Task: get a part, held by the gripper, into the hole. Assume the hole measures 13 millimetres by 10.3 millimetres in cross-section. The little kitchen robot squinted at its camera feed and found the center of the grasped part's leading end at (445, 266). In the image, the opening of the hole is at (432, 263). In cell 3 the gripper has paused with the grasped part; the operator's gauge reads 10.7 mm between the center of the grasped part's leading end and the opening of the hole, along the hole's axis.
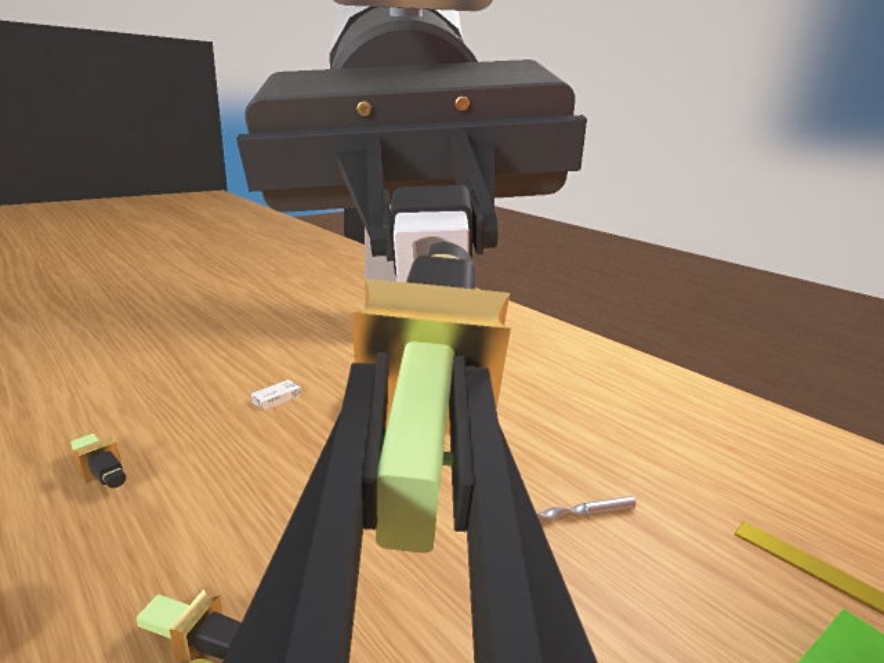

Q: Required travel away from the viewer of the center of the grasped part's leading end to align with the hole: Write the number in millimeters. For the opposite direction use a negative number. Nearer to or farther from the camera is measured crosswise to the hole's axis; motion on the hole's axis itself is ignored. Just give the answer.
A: 5.0
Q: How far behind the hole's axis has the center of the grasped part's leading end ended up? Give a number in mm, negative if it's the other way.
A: -5.0
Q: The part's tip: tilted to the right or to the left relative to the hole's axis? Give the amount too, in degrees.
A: 6 deg right
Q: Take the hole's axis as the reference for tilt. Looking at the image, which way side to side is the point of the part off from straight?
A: Right
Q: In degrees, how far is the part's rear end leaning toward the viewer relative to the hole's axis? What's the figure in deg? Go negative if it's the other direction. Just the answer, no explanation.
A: -1
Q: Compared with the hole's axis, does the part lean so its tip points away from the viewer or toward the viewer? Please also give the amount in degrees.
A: 1 deg toward
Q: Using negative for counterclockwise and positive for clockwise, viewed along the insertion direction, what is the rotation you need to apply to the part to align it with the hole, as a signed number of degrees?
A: -5°
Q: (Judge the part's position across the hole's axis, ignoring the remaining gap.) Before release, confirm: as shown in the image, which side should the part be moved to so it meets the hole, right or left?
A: Left
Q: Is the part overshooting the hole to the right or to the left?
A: right
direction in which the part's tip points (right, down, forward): [0.08, -0.60, 0.80]
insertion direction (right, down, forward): [-0.02, -0.58, 0.81]
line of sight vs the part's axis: 30 deg
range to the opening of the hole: 13.4 cm
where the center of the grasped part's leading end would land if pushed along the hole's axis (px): (444, 244)
